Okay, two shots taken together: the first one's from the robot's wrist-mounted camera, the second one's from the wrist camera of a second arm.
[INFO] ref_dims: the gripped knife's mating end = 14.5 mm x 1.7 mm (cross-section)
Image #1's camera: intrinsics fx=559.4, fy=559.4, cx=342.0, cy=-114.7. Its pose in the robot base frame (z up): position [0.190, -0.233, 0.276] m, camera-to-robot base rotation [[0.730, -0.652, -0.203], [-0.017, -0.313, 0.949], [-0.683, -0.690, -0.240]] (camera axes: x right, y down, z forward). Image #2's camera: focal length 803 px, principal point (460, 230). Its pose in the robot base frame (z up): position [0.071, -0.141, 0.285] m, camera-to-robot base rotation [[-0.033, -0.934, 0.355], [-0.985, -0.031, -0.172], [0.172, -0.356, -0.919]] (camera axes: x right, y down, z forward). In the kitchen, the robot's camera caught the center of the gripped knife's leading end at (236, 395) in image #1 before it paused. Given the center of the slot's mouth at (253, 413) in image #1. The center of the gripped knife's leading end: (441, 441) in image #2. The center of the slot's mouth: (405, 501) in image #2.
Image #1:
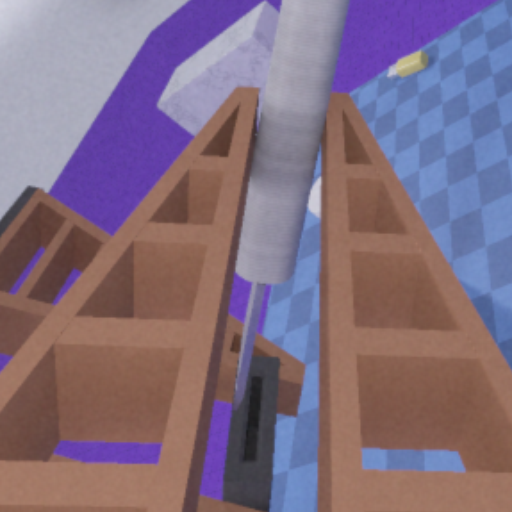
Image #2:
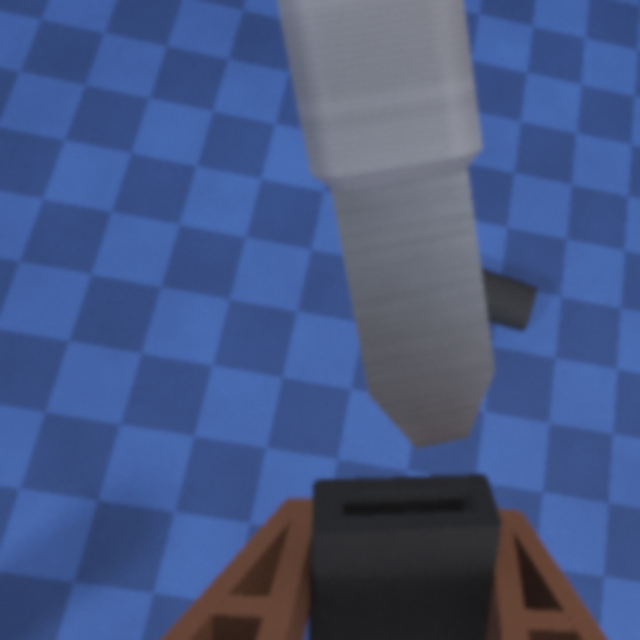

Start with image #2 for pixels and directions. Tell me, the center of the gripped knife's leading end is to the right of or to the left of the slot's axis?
Right
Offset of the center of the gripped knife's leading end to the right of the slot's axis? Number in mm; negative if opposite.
3.7
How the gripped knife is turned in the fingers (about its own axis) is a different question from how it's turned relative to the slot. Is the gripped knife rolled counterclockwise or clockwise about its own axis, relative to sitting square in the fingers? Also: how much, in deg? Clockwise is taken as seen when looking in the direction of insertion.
1° counterclockwise
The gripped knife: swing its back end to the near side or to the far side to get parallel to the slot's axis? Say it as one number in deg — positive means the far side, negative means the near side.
-4
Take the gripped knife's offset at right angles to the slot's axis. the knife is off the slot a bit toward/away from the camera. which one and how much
toward, 3.2 mm
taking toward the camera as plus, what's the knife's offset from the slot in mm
+3.2 mm
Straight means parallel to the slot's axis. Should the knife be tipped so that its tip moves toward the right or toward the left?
Its tip should move toward the left.
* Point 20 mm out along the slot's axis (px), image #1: (258, 351)
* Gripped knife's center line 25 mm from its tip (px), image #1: (258, 286)
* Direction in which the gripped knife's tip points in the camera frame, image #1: [-0.19, 0.98, 0.10]
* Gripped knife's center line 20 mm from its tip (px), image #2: (415, 280)
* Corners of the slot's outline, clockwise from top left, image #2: (343, 497), (463, 492), (467, 506), (344, 511)
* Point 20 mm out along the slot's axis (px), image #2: (416, 360)
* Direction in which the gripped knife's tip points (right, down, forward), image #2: [0.13, 0.95, 0.27]
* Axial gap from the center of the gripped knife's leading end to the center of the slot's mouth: 11.4 mm
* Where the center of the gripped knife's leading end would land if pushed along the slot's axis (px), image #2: (433, 521)
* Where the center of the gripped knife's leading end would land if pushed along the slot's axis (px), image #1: (234, 430)
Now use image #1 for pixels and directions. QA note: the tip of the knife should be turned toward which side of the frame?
Right
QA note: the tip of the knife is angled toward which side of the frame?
Left
